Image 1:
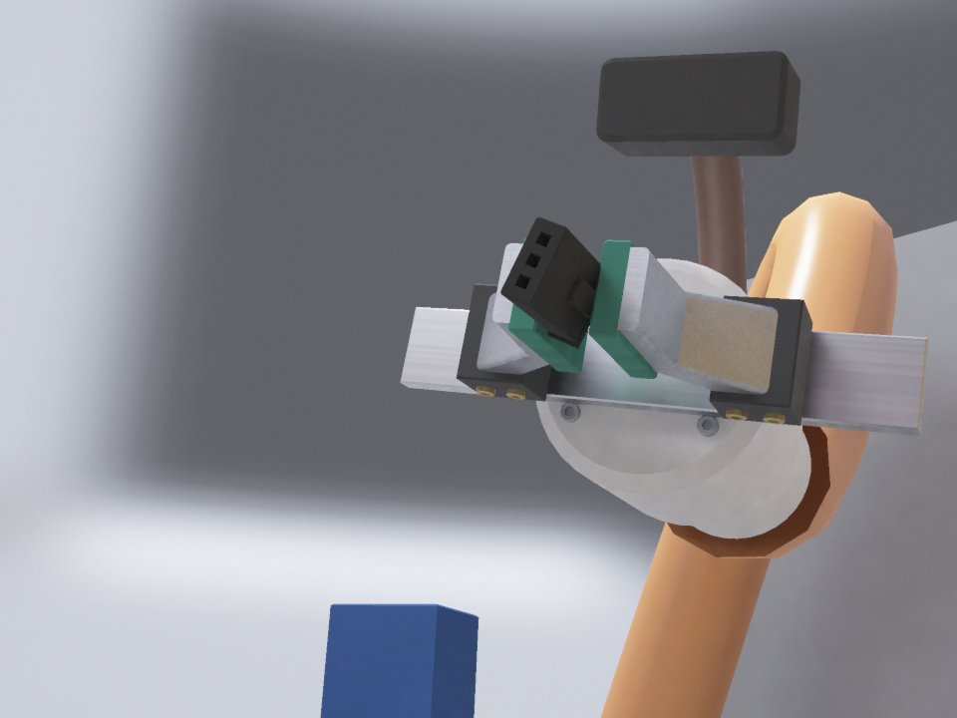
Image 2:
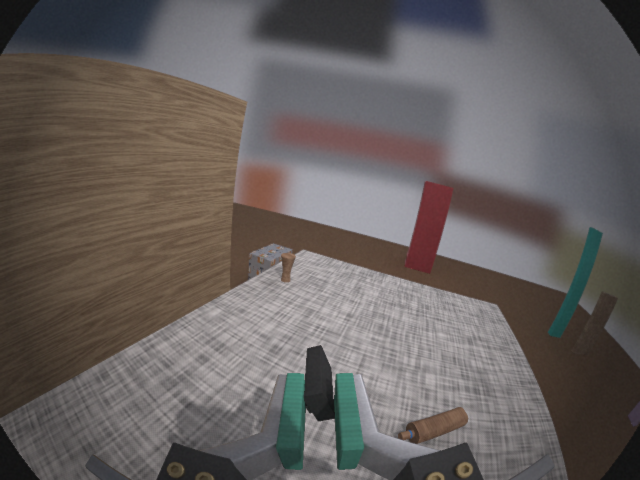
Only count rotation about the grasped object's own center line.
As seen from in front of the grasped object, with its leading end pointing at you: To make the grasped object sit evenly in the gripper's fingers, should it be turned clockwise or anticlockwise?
Anticlockwise
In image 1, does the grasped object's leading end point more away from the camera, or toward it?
Toward
